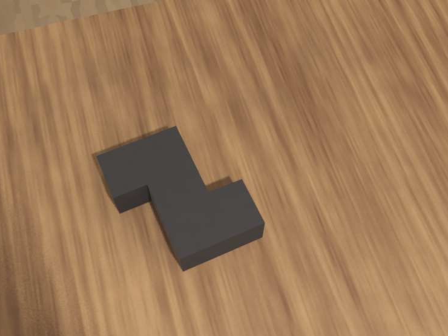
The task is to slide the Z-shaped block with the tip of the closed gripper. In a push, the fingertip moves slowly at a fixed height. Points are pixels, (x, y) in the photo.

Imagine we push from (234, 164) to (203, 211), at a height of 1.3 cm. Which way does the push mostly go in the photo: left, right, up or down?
down

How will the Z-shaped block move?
It slides, and turns clockwise by about 20° (seen from above).
